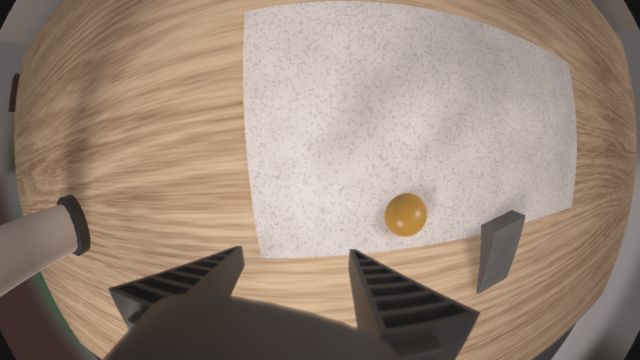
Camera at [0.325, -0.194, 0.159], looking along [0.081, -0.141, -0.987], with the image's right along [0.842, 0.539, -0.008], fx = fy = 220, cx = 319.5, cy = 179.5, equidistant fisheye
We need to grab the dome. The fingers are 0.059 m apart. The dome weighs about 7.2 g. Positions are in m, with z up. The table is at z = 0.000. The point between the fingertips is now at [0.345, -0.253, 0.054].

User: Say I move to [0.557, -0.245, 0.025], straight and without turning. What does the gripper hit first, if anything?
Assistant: Nothing
